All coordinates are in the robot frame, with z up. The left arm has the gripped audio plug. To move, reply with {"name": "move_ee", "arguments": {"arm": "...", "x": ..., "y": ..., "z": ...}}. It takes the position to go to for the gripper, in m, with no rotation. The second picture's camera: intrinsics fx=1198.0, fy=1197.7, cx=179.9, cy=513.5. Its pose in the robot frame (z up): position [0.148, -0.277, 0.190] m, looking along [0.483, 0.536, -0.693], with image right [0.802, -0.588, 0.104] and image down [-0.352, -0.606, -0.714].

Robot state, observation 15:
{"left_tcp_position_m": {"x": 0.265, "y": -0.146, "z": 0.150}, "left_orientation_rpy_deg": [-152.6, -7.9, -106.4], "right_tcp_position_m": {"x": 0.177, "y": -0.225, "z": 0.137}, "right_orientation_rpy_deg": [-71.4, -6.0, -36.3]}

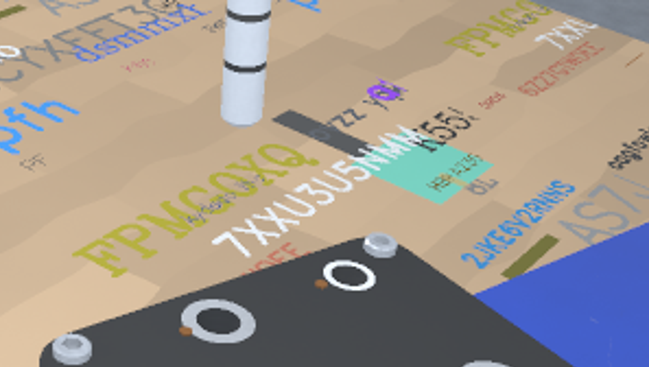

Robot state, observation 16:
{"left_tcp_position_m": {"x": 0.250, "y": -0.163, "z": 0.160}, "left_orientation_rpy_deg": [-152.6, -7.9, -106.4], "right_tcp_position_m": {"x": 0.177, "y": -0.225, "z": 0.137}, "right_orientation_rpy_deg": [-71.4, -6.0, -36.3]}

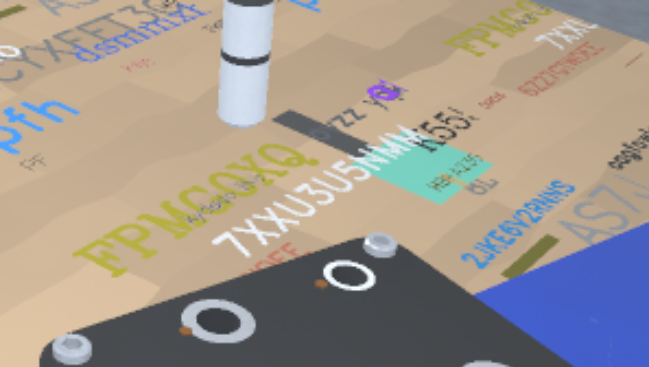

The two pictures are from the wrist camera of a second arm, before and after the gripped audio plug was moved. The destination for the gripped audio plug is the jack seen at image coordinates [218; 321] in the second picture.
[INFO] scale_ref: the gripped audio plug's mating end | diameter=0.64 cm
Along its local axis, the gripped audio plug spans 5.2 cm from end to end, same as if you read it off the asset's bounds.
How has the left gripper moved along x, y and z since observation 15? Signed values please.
{"x": -0.015, "y": -0.017, "z": 0.010}

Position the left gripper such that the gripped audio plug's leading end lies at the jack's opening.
{"name": "move_ee", "arguments": {"arm": "left", "x": 0.251, "y": -0.163, "z": 0.127}}
